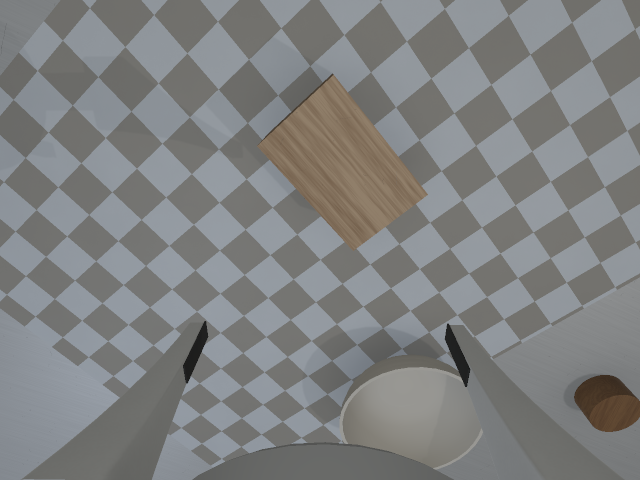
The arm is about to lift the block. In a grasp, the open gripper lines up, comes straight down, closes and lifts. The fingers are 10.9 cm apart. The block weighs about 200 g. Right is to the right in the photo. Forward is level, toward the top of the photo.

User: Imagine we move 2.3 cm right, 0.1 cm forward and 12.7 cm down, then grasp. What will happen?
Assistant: It slips out as the fingers close.

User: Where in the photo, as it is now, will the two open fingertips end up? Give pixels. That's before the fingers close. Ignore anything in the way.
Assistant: [284, 225] and [430, 226]

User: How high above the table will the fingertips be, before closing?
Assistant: 2.9 cm
